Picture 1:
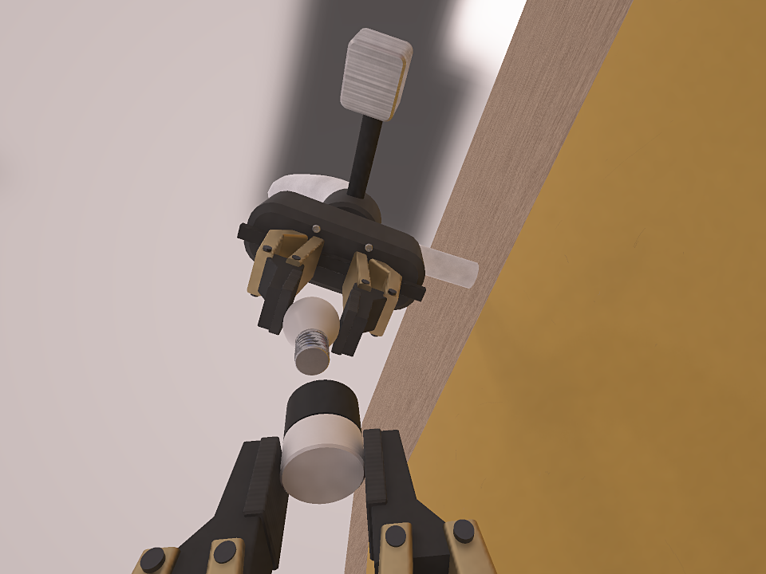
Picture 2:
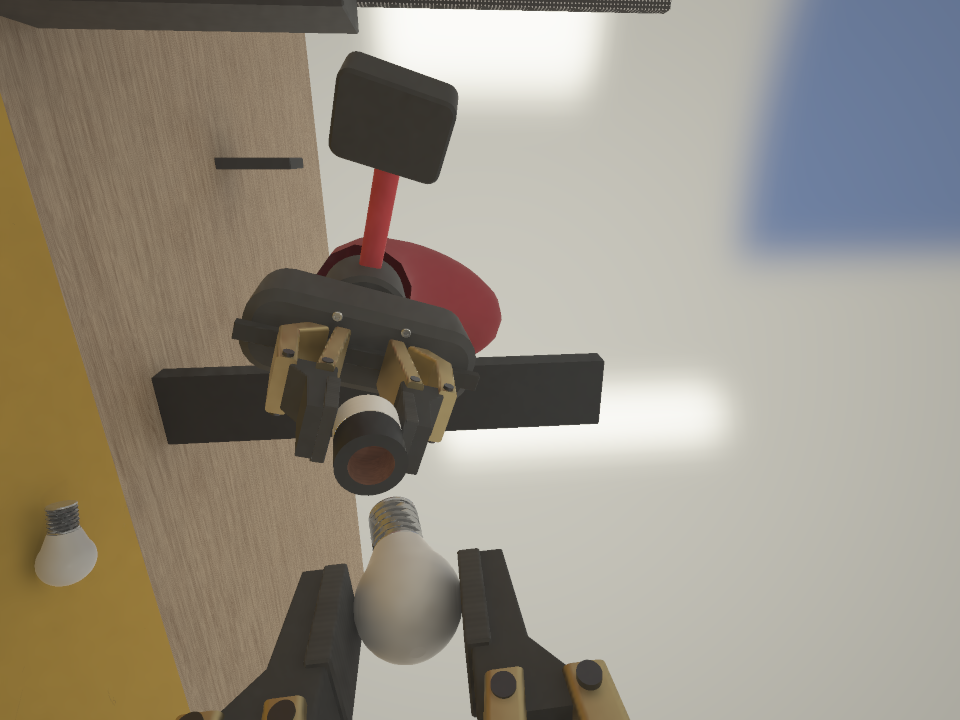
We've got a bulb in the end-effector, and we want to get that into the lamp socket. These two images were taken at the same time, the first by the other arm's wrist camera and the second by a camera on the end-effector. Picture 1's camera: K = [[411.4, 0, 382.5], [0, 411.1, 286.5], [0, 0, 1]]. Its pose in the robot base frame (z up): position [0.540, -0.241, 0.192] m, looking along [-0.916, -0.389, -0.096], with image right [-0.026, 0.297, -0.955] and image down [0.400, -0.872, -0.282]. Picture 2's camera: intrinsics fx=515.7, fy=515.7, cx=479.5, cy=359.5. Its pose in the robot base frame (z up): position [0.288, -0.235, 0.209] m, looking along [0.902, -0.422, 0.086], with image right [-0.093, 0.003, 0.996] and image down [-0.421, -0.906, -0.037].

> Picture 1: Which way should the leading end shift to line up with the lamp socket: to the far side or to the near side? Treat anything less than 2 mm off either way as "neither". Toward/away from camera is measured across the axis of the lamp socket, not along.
neither
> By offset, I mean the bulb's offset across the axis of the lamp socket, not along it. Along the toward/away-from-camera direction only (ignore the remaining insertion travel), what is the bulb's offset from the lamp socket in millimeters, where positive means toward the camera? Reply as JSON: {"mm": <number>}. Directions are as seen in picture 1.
{"mm": 1}
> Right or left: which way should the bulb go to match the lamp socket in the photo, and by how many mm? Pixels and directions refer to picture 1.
Right, 4 mm
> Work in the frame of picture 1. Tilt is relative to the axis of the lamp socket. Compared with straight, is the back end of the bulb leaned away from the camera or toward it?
Away from the camera
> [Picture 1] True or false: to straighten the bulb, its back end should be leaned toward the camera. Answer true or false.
true
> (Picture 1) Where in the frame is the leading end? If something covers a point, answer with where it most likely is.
[312, 361]
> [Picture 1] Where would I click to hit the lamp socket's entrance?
[323, 407]
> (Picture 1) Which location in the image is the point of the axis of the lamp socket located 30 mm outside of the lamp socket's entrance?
[322, 355]
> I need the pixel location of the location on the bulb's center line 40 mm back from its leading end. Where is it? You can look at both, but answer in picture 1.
[311, 314]
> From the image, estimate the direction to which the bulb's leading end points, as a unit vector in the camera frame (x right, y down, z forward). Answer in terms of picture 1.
[0.16, 0.40, -0.90]
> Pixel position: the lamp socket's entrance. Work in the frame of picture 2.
[371, 465]
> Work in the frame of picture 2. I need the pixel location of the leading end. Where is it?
[392, 513]
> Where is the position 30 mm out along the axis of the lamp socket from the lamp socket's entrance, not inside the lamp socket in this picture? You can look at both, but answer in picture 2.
[379, 529]
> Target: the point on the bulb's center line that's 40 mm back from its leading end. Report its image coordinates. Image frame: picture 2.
[416, 641]
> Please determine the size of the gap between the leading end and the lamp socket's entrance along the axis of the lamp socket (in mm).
25 mm
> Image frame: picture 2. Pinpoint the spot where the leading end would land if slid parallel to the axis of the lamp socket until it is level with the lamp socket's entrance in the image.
[384, 463]
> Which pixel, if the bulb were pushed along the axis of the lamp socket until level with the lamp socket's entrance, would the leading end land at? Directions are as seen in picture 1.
[310, 405]
